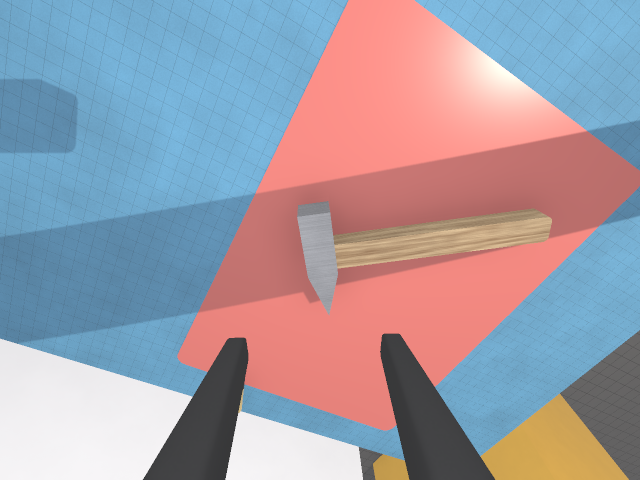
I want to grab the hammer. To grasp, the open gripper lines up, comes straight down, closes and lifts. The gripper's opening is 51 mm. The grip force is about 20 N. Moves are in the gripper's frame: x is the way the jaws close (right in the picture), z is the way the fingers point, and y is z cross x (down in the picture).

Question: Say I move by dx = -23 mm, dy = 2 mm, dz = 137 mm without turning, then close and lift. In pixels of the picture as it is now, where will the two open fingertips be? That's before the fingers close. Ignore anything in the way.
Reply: (249, 216) and (315, 214)

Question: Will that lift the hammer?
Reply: No

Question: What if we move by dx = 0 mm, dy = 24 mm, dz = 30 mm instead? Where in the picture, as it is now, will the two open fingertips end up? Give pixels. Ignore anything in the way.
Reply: (263, 337) and (365, 335)

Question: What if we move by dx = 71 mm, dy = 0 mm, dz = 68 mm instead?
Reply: (391, 255) and (478, 253)

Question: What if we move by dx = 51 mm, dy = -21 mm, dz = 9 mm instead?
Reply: (381, 284) and (513, 281)

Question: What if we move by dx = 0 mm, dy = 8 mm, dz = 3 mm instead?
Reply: (251, 356) and (377, 353)

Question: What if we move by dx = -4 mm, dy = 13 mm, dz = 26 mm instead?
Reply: (252, 326) and (359, 323)

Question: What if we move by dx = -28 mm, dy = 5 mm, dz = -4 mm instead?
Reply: (172, 367) and (309, 363)

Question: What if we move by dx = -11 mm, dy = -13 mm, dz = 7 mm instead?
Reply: (218, 310) and (351, 306)

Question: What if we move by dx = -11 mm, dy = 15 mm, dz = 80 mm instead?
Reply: (254, 270) and (335, 268)
